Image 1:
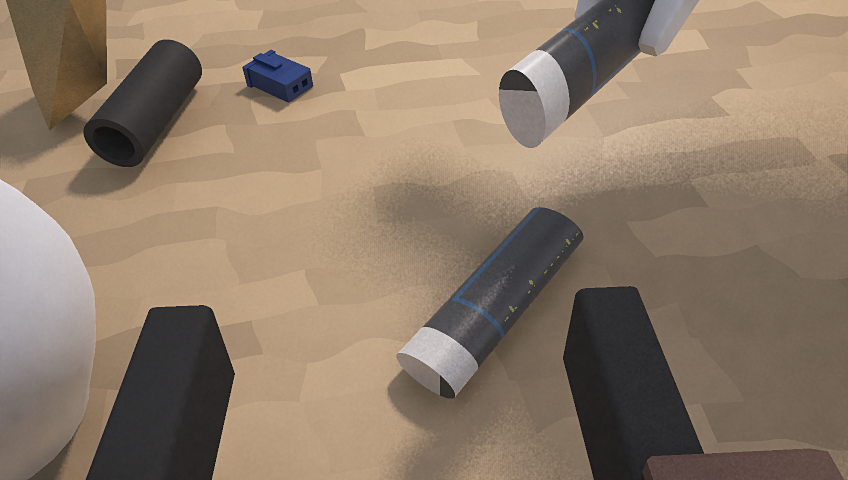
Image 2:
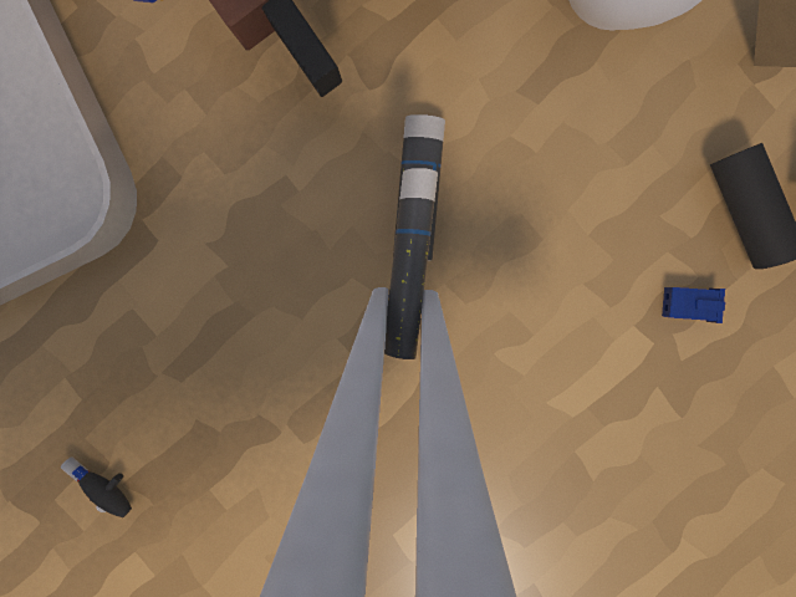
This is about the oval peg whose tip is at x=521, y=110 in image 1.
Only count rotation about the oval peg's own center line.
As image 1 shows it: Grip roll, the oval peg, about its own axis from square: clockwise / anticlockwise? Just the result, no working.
Anticlockwise
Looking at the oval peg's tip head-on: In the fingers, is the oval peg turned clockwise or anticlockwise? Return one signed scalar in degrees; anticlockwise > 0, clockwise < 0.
17.9
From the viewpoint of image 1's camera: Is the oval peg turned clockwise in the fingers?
No
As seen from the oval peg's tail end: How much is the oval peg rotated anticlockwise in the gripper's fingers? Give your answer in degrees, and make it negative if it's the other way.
-17.9
